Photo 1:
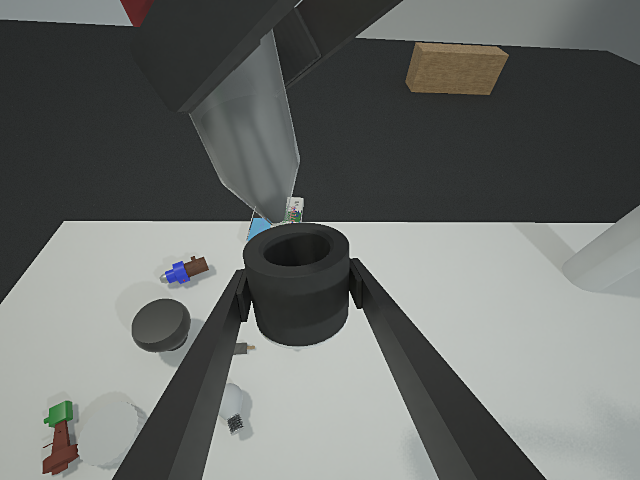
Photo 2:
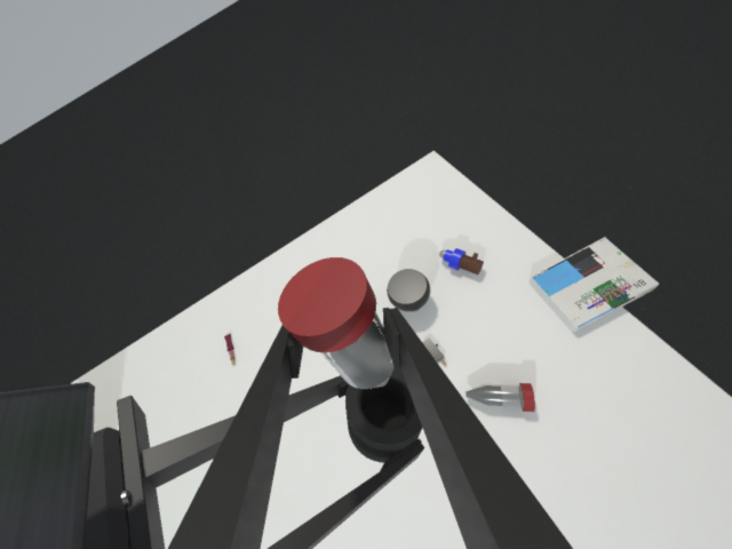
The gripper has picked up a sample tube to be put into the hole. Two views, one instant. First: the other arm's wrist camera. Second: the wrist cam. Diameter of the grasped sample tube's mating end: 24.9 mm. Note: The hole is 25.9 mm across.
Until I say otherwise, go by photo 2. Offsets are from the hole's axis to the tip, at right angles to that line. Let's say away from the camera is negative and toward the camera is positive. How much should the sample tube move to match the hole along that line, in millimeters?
+5 mm
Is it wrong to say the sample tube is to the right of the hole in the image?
Yes
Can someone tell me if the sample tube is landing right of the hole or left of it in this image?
It's landing left of it.
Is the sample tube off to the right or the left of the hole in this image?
The left
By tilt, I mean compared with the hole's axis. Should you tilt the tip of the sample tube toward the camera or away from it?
toward
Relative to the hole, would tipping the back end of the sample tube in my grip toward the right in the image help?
Yes
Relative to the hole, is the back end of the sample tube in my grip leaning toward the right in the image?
No
